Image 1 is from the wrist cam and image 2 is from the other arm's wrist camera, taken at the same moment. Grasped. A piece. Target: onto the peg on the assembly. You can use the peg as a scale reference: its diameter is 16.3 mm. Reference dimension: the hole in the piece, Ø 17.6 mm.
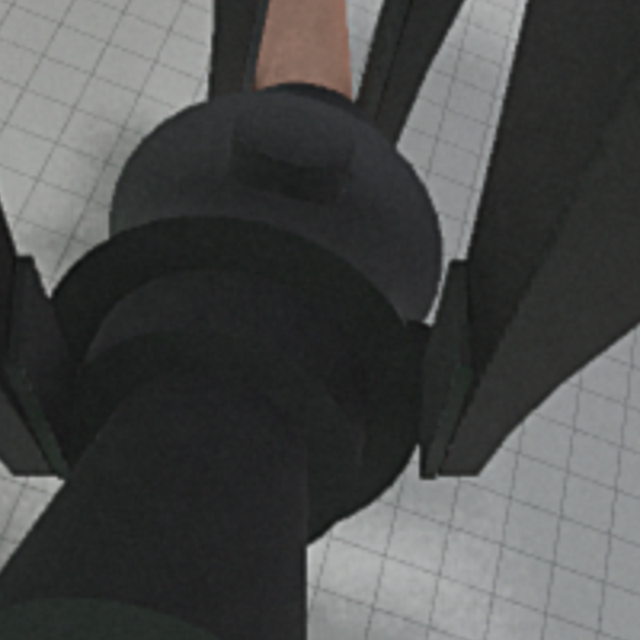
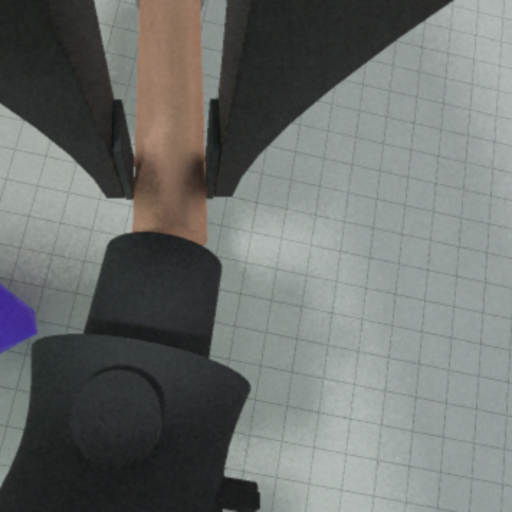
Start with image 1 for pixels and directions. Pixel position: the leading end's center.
(302, 166)
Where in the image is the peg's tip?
(299, 181)
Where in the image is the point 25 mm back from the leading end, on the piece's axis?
(271, 263)
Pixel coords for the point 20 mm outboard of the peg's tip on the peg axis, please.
(301, 273)
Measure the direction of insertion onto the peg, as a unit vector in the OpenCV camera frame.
[-0.04, -0.71, 0.70]
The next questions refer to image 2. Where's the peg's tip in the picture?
(170, 240)
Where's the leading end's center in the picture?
(164, 258)
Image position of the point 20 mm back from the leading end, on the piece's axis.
(143, 358)
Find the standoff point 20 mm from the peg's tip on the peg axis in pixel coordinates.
(170, 335)
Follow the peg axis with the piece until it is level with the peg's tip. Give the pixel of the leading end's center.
(164, 229)
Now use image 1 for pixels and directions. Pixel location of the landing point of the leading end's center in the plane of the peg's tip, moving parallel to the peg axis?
(302, 139)
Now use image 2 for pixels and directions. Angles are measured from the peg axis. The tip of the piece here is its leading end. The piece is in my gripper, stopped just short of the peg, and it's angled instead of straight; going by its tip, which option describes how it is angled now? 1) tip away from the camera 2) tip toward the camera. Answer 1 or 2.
1
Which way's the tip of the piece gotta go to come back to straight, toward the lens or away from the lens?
Toward
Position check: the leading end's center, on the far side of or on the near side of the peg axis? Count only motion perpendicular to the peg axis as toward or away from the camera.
Near side
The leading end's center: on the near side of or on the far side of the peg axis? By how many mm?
7 mm to the near side
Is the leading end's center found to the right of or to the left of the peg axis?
Left
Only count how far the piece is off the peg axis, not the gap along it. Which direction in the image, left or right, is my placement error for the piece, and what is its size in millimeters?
Left, 1 mm
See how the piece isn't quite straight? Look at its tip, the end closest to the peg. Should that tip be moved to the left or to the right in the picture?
Left
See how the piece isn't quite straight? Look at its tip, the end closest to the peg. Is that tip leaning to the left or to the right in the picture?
Right
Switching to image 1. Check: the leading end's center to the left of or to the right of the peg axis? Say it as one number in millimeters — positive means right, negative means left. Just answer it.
0
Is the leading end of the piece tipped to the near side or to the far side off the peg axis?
Far side
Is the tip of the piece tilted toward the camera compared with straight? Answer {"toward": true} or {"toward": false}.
{"toward": false}
